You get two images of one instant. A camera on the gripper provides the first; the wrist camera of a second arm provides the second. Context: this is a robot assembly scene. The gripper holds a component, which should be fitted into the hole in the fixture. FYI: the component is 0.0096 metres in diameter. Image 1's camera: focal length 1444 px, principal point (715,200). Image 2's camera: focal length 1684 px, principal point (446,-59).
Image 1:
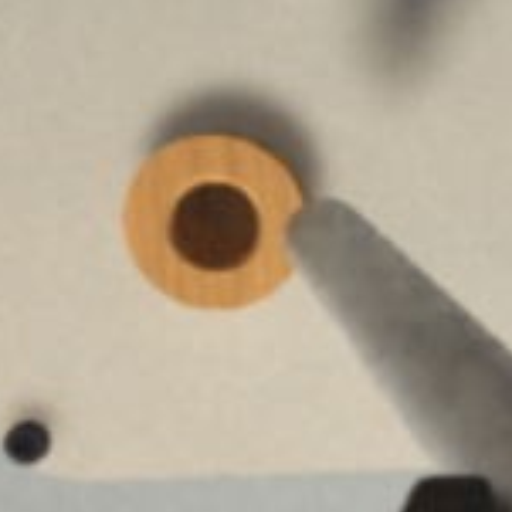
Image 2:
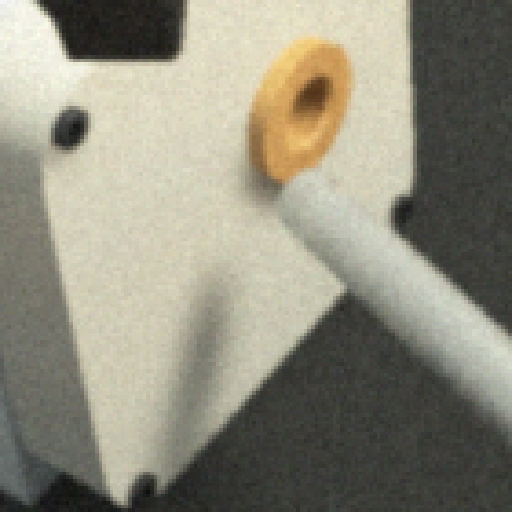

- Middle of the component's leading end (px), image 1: (325,238)
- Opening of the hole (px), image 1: (214,223)
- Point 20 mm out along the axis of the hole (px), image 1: (166,257)
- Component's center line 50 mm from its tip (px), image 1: (415,341)
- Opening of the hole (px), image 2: (310,113)
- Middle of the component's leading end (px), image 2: (304,197)
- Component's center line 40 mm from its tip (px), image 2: (487,369)
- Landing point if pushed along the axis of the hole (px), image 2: (247,172)
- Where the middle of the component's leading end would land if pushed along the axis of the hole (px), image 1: (341,222)
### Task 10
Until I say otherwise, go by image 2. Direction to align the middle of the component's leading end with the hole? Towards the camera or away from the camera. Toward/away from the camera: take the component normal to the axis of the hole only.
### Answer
Away
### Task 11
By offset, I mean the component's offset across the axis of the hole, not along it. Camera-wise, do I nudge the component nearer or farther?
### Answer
farther
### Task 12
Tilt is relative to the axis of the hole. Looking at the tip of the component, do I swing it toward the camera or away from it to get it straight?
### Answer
Toward
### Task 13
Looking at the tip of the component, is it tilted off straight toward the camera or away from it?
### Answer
Away
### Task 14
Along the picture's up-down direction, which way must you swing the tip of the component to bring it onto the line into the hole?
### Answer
Downward
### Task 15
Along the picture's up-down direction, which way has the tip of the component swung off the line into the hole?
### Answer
Upward
